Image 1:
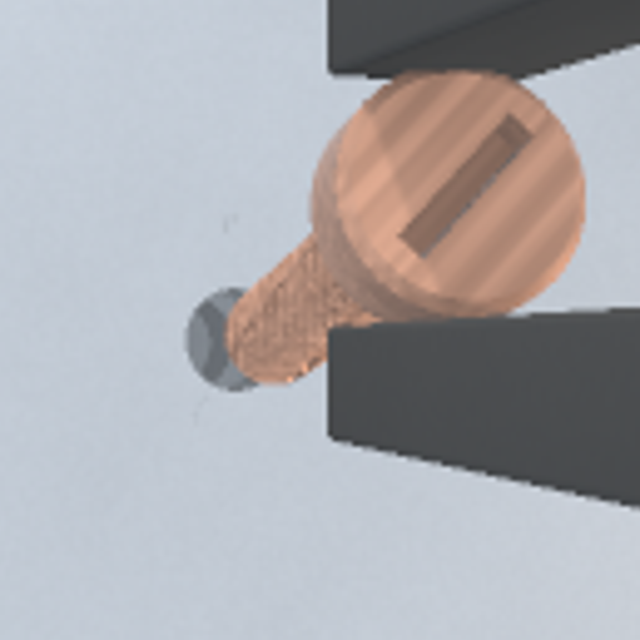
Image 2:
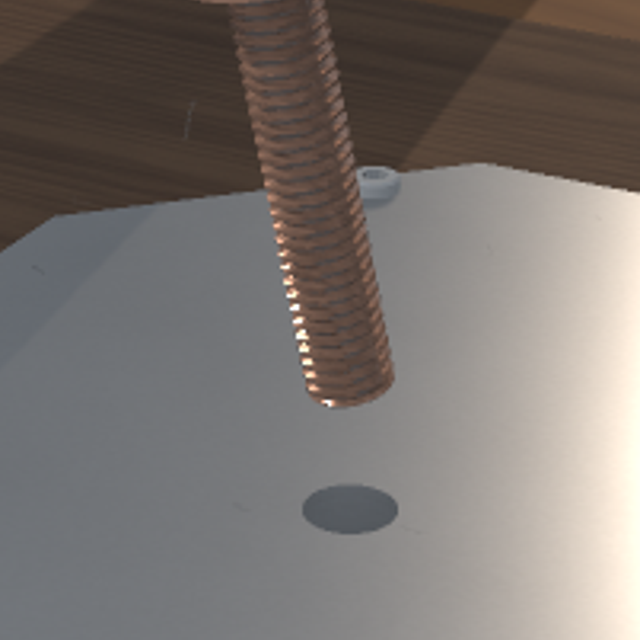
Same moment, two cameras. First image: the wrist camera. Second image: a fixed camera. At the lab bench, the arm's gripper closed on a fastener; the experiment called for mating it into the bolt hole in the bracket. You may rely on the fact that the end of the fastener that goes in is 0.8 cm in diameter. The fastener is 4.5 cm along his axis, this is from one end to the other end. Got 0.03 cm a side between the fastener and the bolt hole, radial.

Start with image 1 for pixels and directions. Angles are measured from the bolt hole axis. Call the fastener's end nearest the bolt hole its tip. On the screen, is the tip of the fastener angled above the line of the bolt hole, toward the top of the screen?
No

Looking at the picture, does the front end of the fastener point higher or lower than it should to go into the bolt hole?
lower

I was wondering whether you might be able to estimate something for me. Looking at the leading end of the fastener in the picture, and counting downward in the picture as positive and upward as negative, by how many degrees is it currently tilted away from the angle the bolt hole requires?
+10°

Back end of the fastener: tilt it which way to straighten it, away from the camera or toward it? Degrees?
Away from the camera, 3°

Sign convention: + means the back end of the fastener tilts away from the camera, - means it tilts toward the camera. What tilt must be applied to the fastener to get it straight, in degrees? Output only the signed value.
+3

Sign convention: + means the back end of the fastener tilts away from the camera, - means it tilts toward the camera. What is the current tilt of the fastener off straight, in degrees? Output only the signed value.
-3

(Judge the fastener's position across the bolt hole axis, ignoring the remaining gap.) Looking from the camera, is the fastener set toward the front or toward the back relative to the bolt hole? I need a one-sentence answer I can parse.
It is set toward the front.
